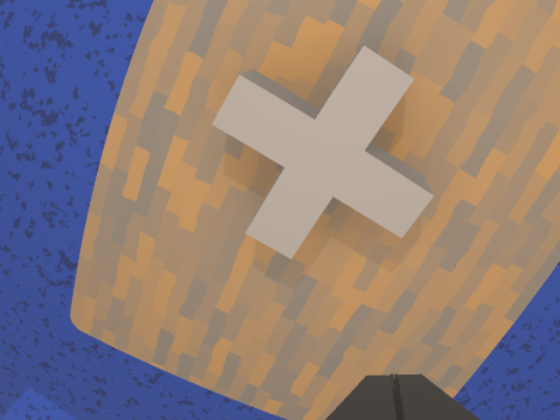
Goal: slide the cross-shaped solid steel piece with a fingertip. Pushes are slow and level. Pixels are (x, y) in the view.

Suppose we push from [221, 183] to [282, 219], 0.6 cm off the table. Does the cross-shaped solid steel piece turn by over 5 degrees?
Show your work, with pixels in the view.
In the view, it goes mostly right.
The center of mass is at [325, 150]. Projected to the push's height, it's at [326, 146].
The push's line passes below the center of mass.
Pushing right, below the center of mass, turns it counterclockwise.
Answer: Yes
